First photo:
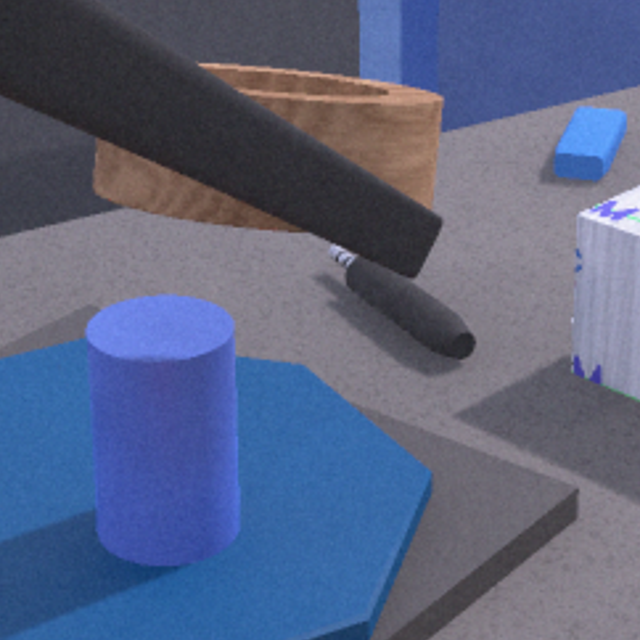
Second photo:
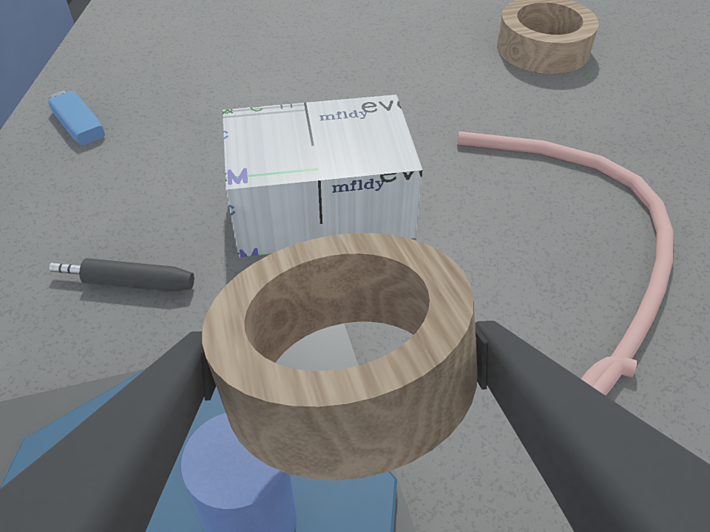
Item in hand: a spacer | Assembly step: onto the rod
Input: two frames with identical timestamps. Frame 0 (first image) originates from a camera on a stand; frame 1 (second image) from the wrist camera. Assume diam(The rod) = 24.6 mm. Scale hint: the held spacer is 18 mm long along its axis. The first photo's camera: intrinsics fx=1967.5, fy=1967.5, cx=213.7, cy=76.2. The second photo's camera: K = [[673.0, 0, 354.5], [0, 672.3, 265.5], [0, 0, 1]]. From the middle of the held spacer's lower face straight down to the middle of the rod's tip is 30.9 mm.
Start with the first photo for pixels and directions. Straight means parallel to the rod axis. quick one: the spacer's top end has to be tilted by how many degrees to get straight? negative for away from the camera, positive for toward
+14.3°

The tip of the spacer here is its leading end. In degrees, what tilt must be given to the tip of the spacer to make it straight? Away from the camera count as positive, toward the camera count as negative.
+14.3°

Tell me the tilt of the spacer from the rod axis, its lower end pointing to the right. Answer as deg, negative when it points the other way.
-7.0

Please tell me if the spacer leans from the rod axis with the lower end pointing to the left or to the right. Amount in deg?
7.0° left

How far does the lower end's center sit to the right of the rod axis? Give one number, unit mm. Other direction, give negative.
16.6

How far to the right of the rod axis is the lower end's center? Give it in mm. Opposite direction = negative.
16.6

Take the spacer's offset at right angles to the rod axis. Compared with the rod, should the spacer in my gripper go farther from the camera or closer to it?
It should go farther from the camera.

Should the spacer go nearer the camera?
No
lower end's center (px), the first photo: (261, 203)
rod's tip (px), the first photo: (160, 327)
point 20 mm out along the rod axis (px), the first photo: (155, 216)
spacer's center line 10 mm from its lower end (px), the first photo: (267, 137)
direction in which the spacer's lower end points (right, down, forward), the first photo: [-0.09, 0.99, 0.08]
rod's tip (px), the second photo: (234, 457)
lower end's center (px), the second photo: (350, 376)
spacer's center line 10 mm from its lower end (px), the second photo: (342, 339)
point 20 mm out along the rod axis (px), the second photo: (222, 414)
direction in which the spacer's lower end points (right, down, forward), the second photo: [0.14, 0.82, 0.56]
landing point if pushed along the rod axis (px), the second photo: (350, 448)
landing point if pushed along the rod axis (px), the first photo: (265, 386)

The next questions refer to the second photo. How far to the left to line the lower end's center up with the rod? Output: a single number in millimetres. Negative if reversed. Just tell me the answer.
27.2

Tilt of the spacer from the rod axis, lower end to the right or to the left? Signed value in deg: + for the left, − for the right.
-5.6

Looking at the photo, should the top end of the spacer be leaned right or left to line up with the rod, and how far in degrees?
Right, 5.6°
